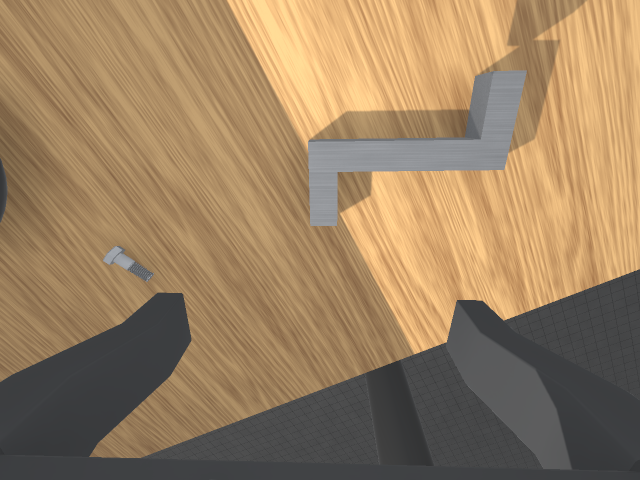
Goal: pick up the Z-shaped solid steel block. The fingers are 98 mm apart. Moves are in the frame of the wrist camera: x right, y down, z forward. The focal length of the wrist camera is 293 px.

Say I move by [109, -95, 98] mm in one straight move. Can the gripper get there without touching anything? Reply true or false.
false
